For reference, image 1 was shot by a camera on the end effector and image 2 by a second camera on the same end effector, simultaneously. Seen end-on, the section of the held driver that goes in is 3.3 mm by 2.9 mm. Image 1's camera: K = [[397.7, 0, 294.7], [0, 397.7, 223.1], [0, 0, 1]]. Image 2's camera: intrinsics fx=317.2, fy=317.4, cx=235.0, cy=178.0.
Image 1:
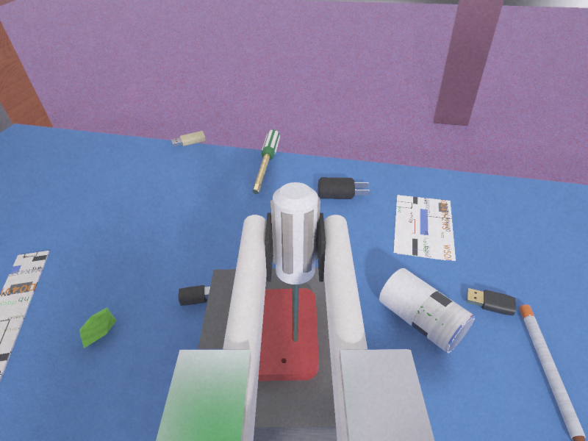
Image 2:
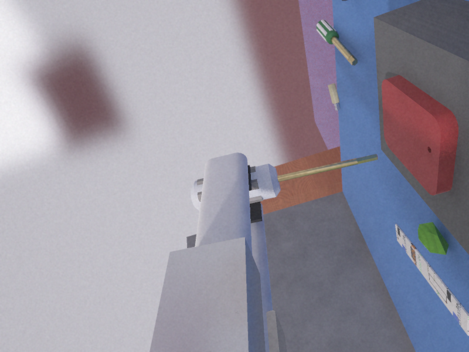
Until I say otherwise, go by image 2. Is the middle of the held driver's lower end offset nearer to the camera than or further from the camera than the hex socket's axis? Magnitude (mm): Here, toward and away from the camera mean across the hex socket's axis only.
7 mm nearer
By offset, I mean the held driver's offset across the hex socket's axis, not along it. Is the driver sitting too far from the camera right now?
No
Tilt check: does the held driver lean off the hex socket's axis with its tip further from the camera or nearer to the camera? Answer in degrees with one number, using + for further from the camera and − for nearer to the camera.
-2
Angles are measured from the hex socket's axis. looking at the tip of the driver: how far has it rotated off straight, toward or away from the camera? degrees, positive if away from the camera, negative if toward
-2°
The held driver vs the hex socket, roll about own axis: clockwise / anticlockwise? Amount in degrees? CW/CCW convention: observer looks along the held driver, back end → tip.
Unclear from this view: somewhere between 19° clockwise and 26° anticlockwise. I'd look again from closer, or from another side.
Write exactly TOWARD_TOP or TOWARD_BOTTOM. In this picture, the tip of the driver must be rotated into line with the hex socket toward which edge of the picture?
TOWARD_TOP
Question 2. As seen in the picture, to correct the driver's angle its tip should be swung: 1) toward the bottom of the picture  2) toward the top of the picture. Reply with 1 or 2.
2
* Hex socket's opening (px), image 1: [283, 360]
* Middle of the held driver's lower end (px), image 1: [295, 339]
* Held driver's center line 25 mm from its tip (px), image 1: [295, 310]
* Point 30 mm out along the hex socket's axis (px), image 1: [280, 333]
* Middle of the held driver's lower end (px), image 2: [376, 156]
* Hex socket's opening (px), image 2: [429, 149]
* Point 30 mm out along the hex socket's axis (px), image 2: [370, 167]
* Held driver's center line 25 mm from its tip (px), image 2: [326, 167]
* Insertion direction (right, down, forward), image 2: [0.95, -0.29, -0.14]
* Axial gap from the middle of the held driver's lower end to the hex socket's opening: 27 mm
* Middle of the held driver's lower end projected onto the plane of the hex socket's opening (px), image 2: [433, 139]
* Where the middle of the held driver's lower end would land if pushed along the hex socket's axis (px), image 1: [296, 364]
